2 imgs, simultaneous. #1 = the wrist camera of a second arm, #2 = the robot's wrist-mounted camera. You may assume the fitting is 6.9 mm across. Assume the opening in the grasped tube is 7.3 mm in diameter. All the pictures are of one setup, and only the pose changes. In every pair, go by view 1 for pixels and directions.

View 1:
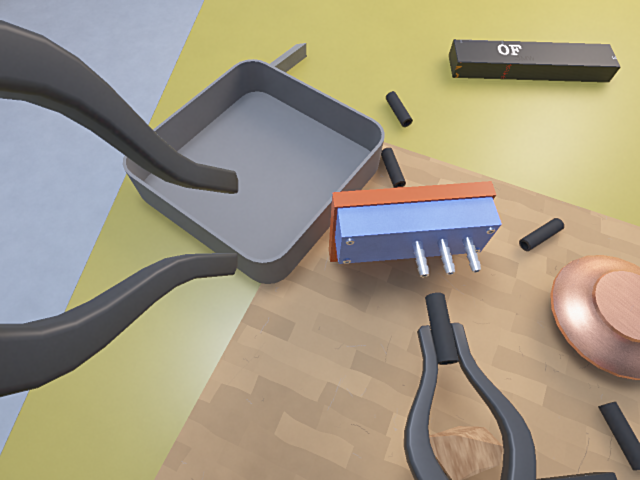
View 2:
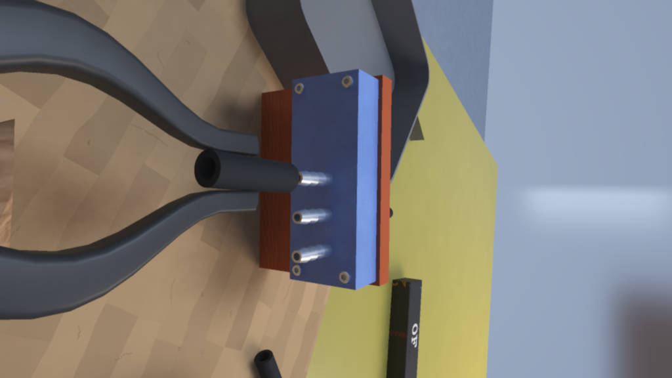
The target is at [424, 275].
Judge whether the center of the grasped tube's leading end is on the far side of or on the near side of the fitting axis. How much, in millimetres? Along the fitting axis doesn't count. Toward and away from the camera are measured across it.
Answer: 7.4 mm to the near side
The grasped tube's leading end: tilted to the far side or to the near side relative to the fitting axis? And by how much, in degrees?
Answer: 1.3 degrees to the far side

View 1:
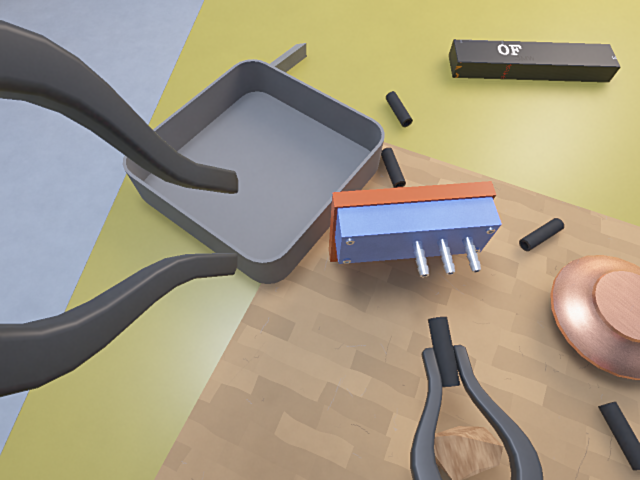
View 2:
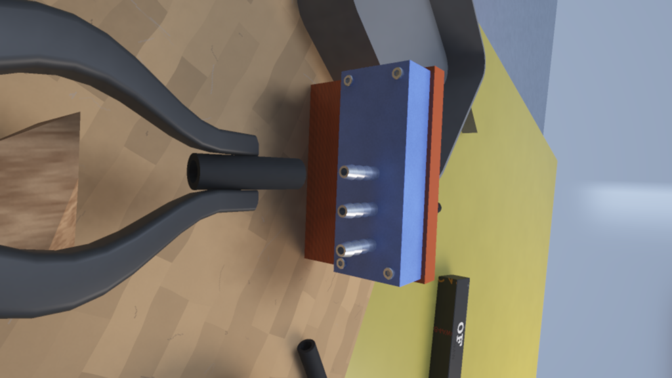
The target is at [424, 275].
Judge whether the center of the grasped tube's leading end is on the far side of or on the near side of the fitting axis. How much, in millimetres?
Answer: 1.2 mm to the far side
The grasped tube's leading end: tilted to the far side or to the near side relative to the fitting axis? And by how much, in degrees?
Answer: 11.6 degrees to the near side
